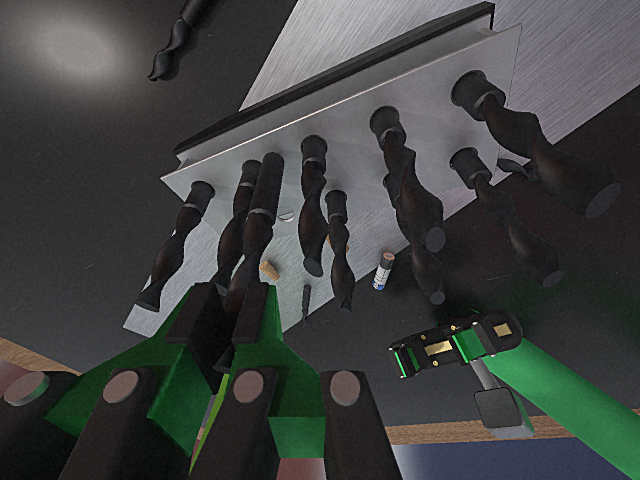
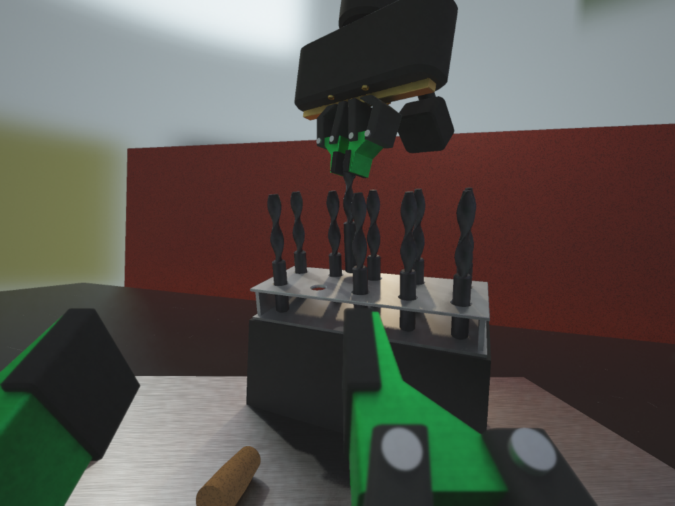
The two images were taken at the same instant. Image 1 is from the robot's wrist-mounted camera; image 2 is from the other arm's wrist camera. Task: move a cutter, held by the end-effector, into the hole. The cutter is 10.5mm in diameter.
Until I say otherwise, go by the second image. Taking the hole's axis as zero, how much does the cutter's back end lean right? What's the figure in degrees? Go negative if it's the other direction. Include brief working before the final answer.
Leading end at (351, 271)
50 mm back along its center line: (349, 211)
If it were straight, that would be at (349, 211)
The difference has a component of 0.0 px left
At about 1.26 px/mm, that's 0.0 / 1.26 = 0.0 mm
Its back end leans asin(0.0 / 50) = 0° that way
=> 0
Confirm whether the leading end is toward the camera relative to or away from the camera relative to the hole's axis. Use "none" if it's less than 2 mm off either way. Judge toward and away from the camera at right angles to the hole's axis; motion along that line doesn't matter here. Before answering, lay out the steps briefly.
The second image: leading end at (351, 271), hole at (318, 287)
The first image: leading end at (273, 161), hole at (284, 214)
Let g be the gap along the axis, d the offset away from the second image's camera, and s the offset to the right in the second image
s ≈ 26.5 mm
In the second image it looks 11.2 mm out along the axis: 0.95 g + 0.33 d - 0.02 s = 11.2
In the first image it looks -8.0 mm across the axis (right is positive): -0.83 d + 0.55 s = -8.0
Solving: g = 2.9 mm, d = 27.2 mm
=> away
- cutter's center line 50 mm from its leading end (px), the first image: (257, 238)
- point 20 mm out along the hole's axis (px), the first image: (281, 239)
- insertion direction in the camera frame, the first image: [0.00, -0.76, 0.65]
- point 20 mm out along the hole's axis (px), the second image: (317, 261)
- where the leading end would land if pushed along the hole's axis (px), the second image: (351, 275)
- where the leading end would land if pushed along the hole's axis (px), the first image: (274, 157)
